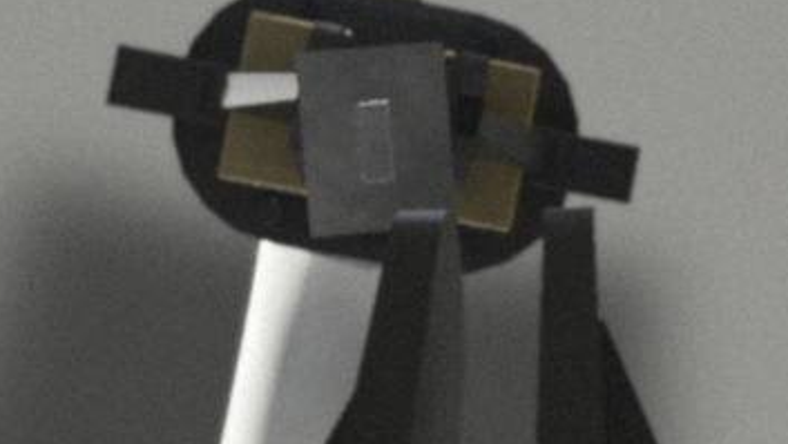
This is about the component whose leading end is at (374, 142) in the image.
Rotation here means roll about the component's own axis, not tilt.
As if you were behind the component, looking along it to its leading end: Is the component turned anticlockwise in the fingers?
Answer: no
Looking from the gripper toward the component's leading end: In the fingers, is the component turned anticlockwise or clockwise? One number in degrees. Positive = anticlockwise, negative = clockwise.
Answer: -16
